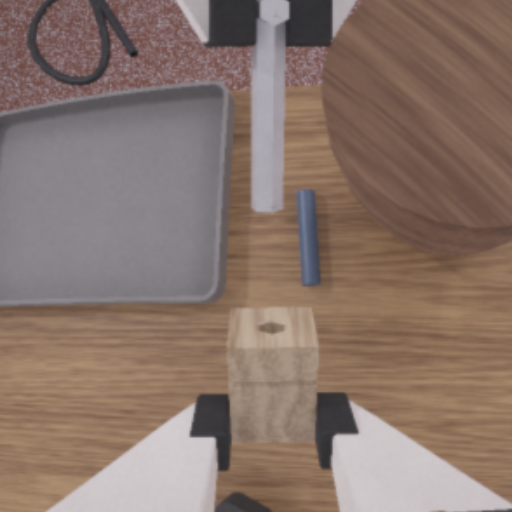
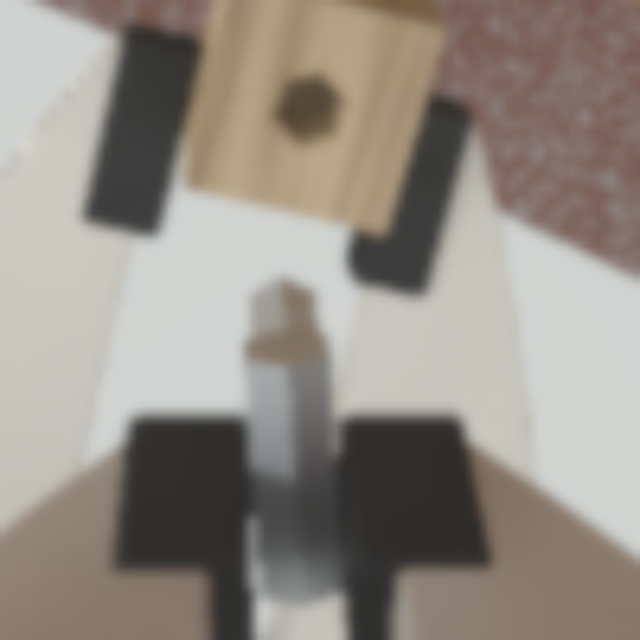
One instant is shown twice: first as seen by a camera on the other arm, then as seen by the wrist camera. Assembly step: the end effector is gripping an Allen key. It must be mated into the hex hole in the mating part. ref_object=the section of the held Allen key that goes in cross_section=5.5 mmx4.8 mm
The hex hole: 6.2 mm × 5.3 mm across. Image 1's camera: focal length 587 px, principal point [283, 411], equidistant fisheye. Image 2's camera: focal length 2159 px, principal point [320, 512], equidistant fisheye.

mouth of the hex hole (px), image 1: [271, 326]
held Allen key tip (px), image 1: [267, 210]
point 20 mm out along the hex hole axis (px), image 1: [272, 232]
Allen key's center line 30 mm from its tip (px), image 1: [268, 39]
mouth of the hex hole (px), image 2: [311, 108]
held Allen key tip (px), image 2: [283, 309]
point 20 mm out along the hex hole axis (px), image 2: [319, 189]
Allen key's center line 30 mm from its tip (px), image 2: [295, 502]
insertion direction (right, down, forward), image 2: [-0.03, -0.47, 0.88]
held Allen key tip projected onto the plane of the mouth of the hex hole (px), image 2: [277, 187]
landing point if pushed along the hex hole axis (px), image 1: [267, 342]
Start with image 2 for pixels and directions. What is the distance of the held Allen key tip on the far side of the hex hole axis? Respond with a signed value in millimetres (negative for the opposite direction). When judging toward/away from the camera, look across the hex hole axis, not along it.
7
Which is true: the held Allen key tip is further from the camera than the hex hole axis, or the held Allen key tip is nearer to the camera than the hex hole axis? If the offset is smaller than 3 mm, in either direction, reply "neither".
further
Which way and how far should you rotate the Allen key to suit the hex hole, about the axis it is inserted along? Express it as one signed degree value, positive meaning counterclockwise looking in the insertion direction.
-17°
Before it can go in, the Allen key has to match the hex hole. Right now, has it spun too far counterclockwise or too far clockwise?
counterclockwise
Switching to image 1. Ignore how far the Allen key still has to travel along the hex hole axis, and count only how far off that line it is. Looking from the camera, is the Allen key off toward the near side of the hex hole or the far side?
Near side
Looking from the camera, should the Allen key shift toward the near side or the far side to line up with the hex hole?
Far side
